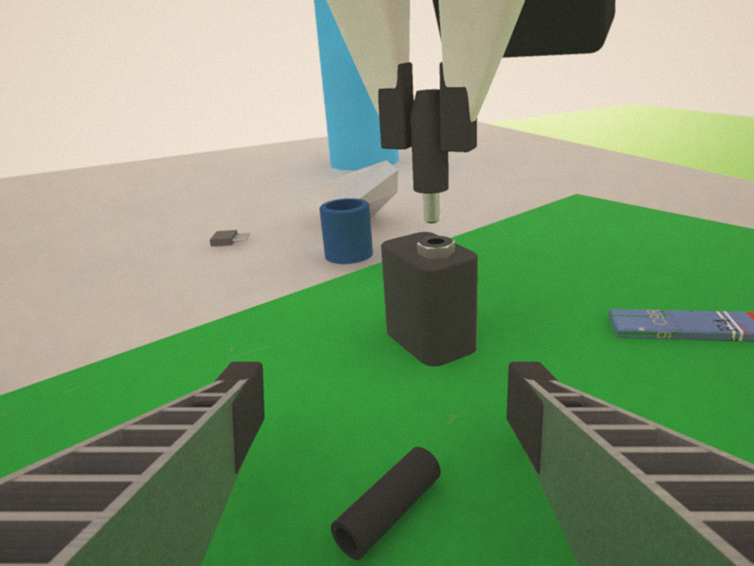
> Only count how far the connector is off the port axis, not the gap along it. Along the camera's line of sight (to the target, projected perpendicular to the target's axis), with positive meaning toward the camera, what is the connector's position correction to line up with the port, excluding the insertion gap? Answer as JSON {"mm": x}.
{"mm": -3}
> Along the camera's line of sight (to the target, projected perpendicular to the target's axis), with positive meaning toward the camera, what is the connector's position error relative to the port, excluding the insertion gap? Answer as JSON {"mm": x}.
{"mm": 3}
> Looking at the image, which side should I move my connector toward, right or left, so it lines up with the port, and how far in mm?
Right, 1 mm
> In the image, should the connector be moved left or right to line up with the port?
Right
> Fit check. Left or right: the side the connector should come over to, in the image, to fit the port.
Right
